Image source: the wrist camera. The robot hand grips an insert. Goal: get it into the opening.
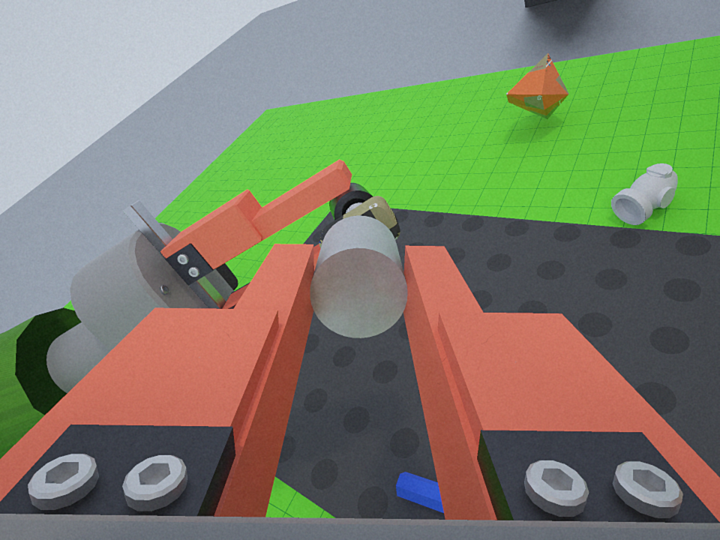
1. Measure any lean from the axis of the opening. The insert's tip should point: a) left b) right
a

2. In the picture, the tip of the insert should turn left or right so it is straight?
left
